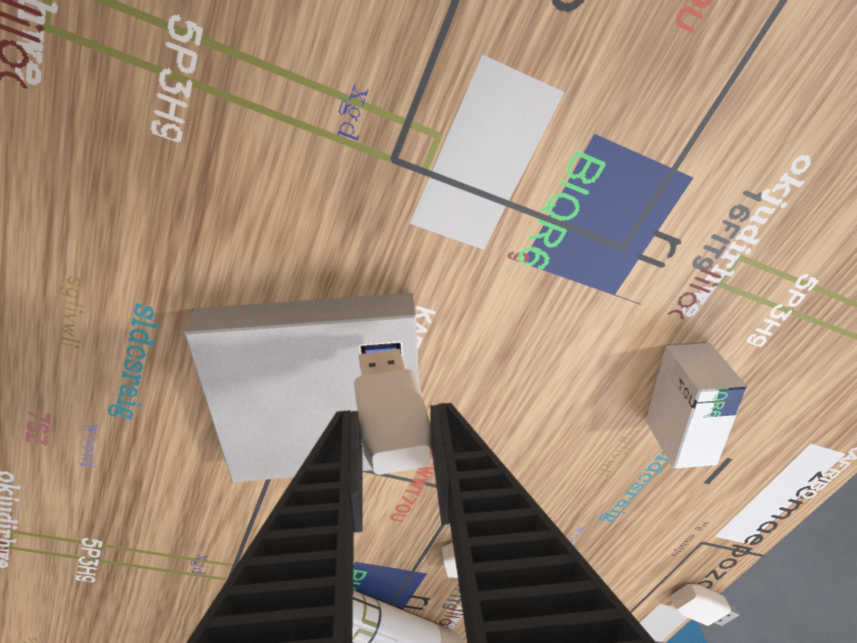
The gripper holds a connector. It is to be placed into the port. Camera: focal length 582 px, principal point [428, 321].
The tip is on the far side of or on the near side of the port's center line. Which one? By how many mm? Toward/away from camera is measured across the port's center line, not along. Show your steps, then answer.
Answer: Tip at [379, 357], port at [381, 350]
Gap along the axis ≈ 10.8 mm
Pushed straight in, it lands at [378, 335]
Its miss has a component of 14.6 px to the near side
Scale that way ≈ 2.65 px/mm
Offset = 14.6 / 2.65 = 5.5 mm
Answer: Near side, 5.5 mm

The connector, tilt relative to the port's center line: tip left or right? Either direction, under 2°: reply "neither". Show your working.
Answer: Tip at [379, 357]
30 mm back along its center line: [395, 432]
If it were straight, that would be at [382, 431]
The difference has a component of 13.5 px right
At about 4.07 px/mm, that's 13.5 / 4.07 = 3.3 mm
Its rear end leans asin(3.3 / 30) = 6° that way, so its tip points left
Answer: Left

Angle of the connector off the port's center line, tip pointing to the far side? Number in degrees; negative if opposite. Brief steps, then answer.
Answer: If it were straight, the connector would be seen about 37° from end-on
It's seen about 39° from end-on
Its rear end leans 39 - 37 = 2° to the far side, so its tip points to the near side
Answer: -2

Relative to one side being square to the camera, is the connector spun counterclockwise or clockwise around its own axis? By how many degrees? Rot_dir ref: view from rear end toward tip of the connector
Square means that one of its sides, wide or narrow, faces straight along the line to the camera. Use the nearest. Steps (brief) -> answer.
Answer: Across its tip, its midline runs from [358, 360] to [399, 354]
Square to the camera, that would run from [358, 361] to [399, 352]
So it's rolled about 6° clockwise
Answer: Clockwise, 6°
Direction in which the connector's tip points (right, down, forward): [-0.20, -0.57, 0.80]
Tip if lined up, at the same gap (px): [382, 372]
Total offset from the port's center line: 5.6 mm
